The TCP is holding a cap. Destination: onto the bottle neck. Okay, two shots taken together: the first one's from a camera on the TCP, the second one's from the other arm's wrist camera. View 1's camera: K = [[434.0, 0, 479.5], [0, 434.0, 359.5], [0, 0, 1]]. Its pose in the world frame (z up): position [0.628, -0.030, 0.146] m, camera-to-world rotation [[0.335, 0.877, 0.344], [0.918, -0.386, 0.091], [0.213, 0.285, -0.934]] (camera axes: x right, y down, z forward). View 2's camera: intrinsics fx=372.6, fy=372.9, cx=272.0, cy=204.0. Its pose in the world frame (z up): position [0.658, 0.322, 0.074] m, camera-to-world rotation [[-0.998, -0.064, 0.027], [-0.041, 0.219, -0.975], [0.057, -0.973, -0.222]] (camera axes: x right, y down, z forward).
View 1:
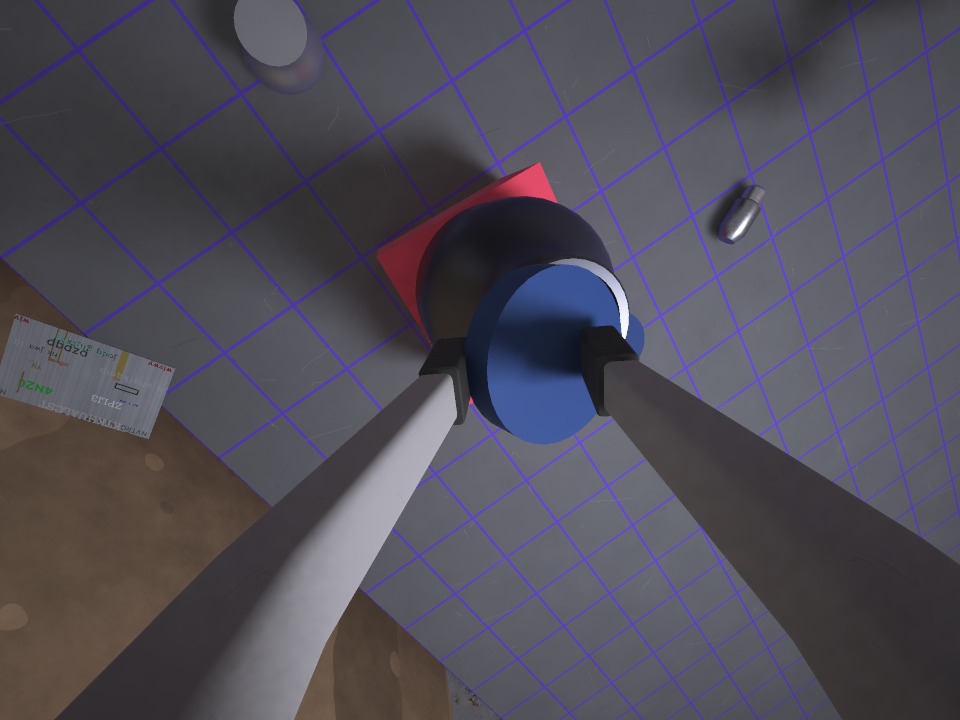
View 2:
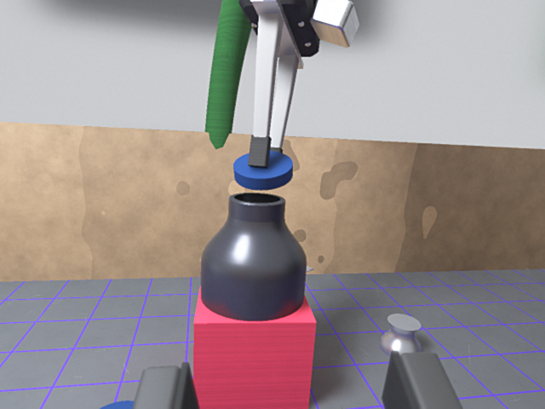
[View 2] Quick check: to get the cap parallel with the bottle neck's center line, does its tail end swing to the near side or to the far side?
far side
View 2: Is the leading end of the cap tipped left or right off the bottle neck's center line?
right
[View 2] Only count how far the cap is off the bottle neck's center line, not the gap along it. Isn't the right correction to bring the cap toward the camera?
Yes
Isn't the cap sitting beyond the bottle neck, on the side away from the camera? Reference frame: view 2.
Yes
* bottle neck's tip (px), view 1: (568,326)
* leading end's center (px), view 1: (535,350)
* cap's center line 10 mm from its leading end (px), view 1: (558,356)
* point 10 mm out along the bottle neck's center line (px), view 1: (580,333)
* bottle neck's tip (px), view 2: (257,197)
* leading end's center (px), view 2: (263,175)
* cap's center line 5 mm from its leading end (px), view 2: (263,170)
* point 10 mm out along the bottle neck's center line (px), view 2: (257,186)
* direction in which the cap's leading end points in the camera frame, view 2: [0.03, 0.83, 0.56]
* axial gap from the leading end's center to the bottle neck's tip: 16.7 mm
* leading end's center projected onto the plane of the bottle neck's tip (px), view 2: (262,194)
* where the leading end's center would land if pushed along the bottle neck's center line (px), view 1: (518,337)
